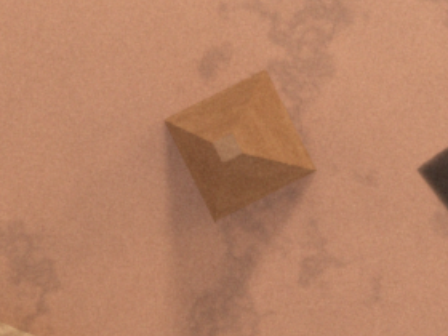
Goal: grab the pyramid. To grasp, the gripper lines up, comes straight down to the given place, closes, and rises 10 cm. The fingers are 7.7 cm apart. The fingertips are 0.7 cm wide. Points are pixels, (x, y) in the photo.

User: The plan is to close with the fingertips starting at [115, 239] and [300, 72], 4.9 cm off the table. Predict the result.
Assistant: It's held firmly, and lifts cleanly.
